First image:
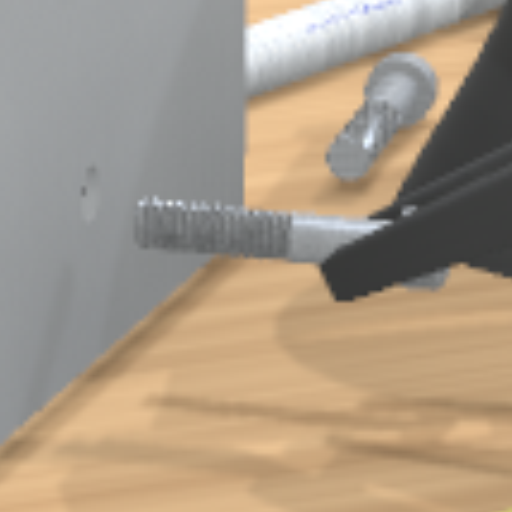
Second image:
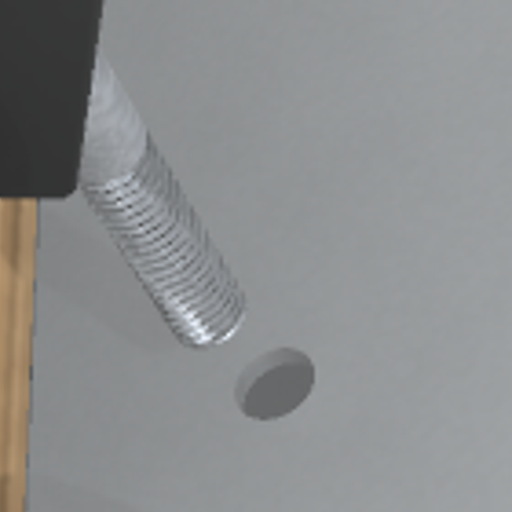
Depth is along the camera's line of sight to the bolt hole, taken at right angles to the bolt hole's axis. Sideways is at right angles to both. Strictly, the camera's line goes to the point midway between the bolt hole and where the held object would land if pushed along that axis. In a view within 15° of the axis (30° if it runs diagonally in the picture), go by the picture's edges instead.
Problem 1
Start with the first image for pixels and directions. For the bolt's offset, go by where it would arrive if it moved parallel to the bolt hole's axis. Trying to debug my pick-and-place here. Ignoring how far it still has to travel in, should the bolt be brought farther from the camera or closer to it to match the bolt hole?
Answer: Farther

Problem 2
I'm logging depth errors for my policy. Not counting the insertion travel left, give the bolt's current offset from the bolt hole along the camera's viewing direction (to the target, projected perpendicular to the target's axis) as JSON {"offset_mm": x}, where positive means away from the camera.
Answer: {"offset_mm": -0.9}

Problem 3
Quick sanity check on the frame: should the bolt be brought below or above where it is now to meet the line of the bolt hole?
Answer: Above

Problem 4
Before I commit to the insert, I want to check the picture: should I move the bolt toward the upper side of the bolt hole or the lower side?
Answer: Move it toward the upper side in the picture.
